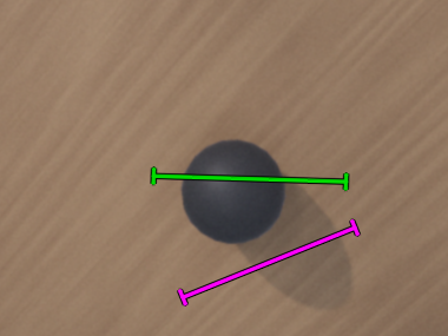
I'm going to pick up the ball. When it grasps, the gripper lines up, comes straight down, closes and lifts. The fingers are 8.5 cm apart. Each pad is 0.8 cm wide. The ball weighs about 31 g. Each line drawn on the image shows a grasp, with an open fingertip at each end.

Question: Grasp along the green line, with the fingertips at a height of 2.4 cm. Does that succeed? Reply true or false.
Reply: true
